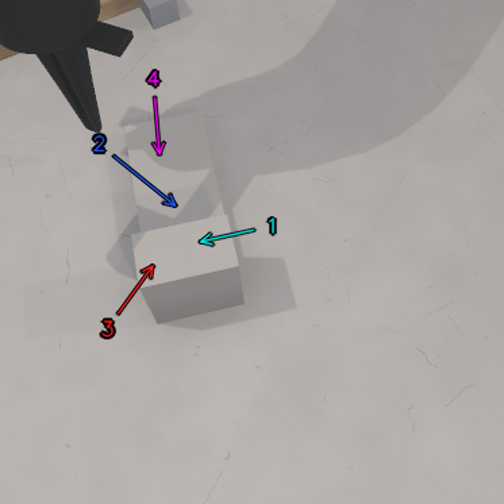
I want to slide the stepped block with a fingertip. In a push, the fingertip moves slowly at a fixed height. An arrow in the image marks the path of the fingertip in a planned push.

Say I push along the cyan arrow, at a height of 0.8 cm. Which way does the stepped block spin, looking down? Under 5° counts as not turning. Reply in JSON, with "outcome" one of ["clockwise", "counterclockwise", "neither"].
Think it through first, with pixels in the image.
The push goes from (253, 230) to (200, 241).
In the image, it goes mostly left.
The center of mass is at (184, 234). Projected to the push's height, it's at (187, 242).
The push's line passes through the center of mass.
Pushing left, through the center of mass, slides it with almost no turn.
Answer: {"outcome": "neither"}
